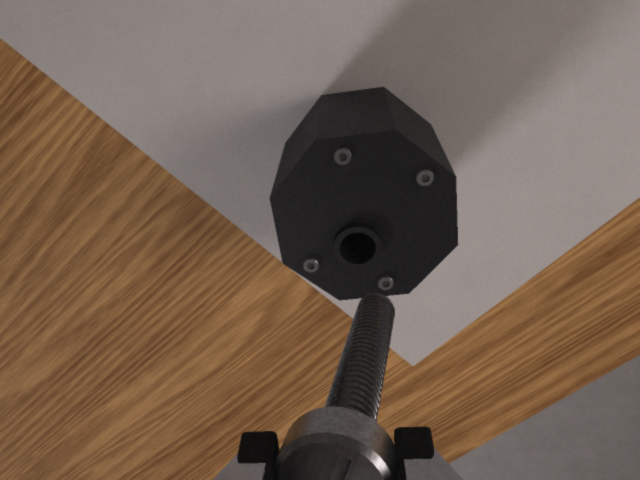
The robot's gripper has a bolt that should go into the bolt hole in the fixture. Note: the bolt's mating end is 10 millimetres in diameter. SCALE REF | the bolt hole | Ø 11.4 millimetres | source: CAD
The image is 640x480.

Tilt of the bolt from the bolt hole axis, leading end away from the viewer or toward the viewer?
away

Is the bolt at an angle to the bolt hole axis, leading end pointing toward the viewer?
no

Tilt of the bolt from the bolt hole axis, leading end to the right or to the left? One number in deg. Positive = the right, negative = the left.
8

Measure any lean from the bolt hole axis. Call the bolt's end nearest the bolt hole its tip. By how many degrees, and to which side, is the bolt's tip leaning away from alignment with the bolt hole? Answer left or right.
8 degrees, right

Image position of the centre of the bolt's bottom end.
(376, 309)

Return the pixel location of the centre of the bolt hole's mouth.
(357, 248)

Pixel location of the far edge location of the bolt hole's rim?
(358, 264)

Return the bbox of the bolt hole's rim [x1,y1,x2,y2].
[339, 232, 375, 264]

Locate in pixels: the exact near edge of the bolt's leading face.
(375, 292)

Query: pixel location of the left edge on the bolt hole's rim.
(339, 249)

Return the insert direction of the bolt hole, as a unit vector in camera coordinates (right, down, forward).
[0.04, -0.47, 0.88]

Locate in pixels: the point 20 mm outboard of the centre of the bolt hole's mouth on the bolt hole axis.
(359, 282)

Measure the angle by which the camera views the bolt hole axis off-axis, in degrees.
29

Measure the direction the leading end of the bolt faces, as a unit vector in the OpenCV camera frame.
[0.20, -0.30, 0.93]

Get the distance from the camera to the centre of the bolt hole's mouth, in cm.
17.6 cm

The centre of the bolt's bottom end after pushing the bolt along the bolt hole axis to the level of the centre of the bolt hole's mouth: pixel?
(370, 247)
